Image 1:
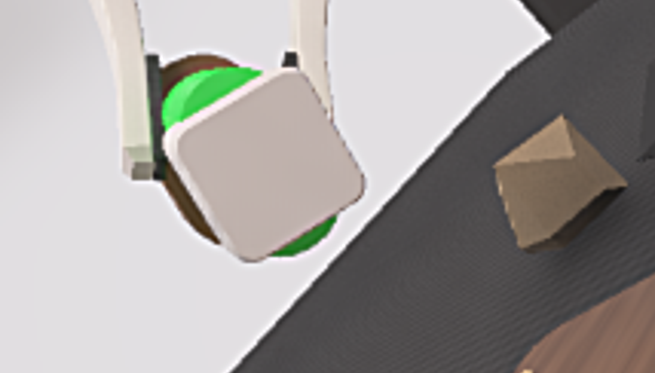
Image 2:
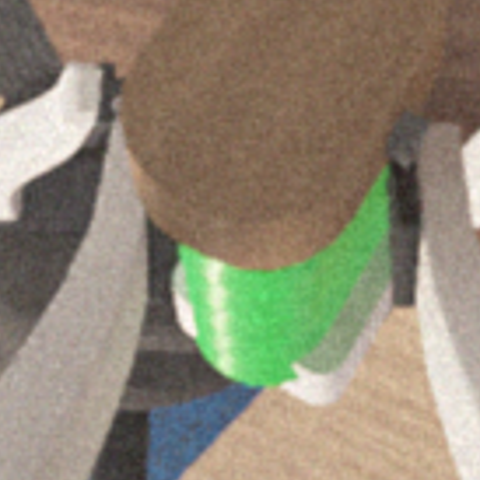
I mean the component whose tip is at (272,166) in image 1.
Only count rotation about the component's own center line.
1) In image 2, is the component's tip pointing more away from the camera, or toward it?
Away
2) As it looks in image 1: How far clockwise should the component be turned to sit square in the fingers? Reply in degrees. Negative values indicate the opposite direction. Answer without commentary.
+29
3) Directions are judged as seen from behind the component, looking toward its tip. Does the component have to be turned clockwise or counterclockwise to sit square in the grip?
Counterclockwise
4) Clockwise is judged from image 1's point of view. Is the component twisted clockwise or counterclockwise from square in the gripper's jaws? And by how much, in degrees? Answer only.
29° counterclockwise
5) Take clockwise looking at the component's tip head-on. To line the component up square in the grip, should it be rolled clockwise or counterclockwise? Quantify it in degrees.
29° clockwise
